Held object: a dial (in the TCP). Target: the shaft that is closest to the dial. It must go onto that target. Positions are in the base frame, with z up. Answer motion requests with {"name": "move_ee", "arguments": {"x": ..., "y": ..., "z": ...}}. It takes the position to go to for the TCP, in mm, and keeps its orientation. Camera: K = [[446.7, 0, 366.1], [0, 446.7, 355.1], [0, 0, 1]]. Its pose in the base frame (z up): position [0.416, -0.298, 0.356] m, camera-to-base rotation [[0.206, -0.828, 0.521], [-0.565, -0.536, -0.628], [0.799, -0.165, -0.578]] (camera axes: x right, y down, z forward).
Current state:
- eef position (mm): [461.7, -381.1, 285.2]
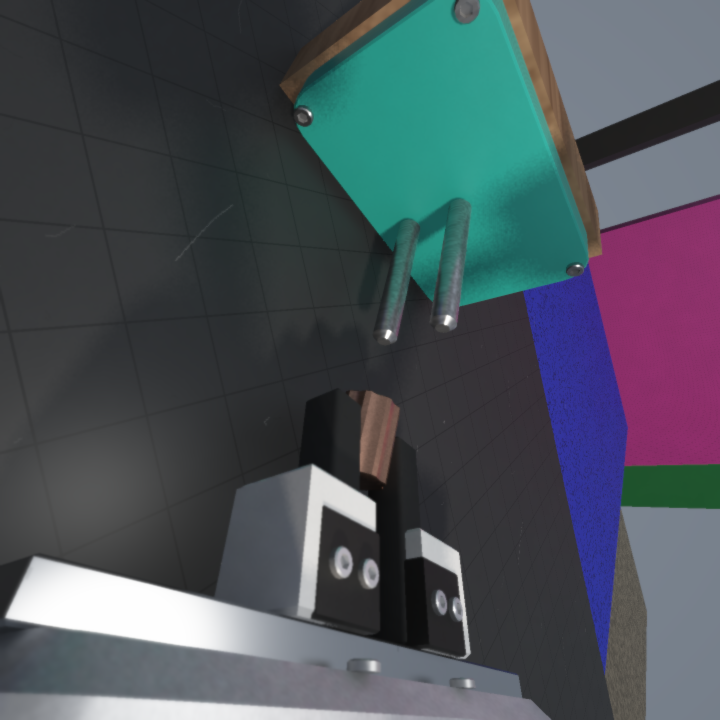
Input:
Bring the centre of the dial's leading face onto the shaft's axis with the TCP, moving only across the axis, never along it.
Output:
{"name": "move_ee", "arguments": {"x": 461.7, "y": -381.1, "z": 285.2}}
